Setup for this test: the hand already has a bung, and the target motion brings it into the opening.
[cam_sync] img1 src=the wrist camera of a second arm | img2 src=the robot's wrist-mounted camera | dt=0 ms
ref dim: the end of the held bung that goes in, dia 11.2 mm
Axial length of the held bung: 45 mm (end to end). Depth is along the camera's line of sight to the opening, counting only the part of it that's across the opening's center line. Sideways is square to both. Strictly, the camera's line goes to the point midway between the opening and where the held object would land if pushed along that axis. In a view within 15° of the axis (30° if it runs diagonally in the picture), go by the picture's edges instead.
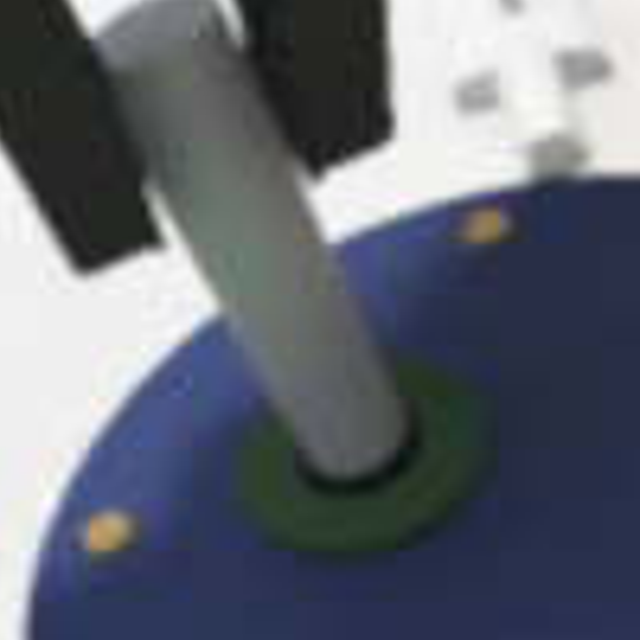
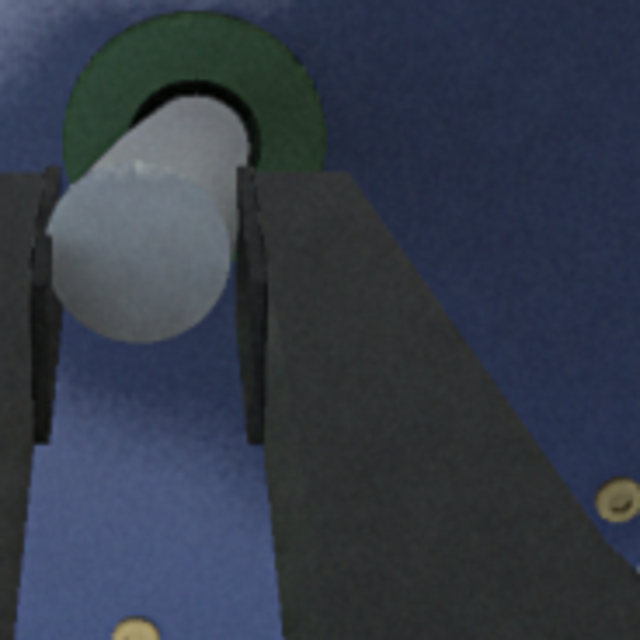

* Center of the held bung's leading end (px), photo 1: [358, 440]
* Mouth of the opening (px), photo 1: [358, 446]
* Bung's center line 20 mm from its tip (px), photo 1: [271, 271]
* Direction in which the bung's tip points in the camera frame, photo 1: [0.27, 0.78, 0.57]
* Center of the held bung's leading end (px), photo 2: [195, 148]
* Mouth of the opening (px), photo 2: [194, 144]
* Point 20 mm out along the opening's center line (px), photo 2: [189, 214]
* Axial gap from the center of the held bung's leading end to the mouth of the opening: 0.8 mm
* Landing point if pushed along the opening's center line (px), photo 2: [195, 145]
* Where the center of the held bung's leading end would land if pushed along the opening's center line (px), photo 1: [360, 446]
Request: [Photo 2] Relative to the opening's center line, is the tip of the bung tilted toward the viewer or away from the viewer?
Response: Away
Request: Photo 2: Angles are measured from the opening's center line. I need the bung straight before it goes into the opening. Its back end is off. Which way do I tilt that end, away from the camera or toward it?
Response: Away from the camera.
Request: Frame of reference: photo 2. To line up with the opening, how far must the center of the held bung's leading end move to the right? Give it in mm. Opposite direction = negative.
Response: -0.1
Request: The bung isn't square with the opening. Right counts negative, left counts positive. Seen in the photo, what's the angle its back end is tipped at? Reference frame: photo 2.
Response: 4°
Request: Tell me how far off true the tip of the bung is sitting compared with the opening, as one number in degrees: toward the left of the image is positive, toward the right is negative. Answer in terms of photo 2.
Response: -4°
